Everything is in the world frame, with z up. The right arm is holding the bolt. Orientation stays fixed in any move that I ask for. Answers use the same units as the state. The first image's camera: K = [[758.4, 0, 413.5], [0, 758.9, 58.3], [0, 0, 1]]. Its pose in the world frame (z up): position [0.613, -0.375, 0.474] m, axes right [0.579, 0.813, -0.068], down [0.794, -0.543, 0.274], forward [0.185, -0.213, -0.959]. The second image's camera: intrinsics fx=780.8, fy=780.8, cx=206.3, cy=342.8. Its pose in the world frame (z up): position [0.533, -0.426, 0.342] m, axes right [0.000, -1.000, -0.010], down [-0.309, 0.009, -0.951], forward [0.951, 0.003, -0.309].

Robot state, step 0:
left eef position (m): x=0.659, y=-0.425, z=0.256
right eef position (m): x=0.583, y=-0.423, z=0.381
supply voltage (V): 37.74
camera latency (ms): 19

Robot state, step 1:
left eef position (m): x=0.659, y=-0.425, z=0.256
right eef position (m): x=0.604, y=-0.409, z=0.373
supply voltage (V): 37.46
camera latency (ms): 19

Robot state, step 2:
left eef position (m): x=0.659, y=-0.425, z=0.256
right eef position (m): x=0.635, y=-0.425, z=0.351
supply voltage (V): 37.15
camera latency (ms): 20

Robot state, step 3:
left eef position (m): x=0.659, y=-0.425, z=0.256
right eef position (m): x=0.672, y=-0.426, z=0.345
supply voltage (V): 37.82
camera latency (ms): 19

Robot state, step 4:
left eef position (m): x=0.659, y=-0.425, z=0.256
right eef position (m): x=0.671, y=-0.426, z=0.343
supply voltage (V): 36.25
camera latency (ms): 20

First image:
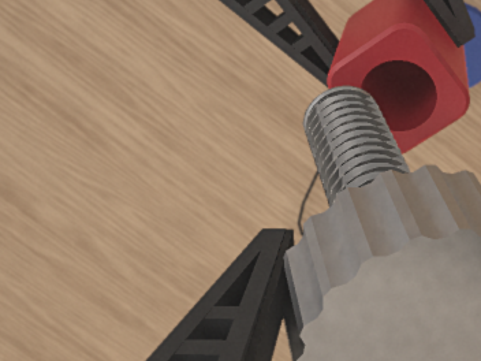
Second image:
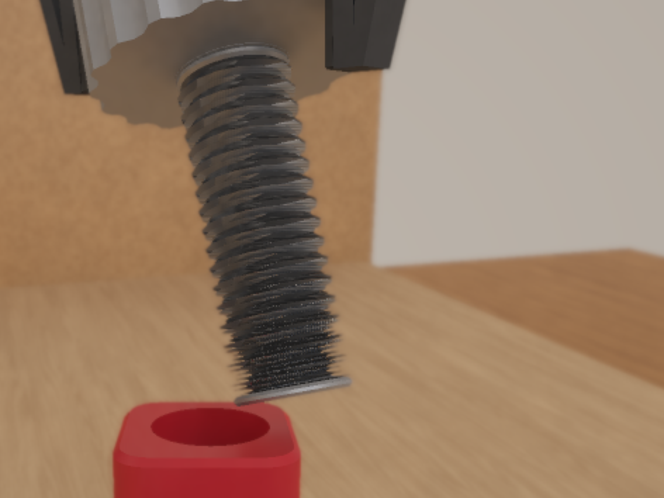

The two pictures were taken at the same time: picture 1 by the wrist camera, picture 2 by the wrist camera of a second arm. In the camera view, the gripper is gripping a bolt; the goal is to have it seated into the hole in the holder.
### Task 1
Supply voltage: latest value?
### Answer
36.25 V
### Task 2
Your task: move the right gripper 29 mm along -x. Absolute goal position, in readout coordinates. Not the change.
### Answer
x=0.642, y=-0.426, z=0.343
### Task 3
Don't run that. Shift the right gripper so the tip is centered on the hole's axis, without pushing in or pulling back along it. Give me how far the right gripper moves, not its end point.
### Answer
x=0.006, y=0.013, z=0.000
